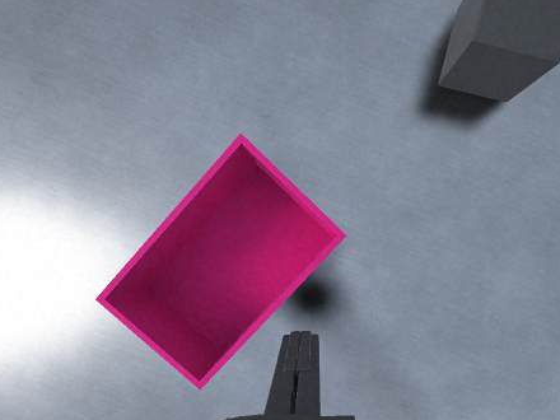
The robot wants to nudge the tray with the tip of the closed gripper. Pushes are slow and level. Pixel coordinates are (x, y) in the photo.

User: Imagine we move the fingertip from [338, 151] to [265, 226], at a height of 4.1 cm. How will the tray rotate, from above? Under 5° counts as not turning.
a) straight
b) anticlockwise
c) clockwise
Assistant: a
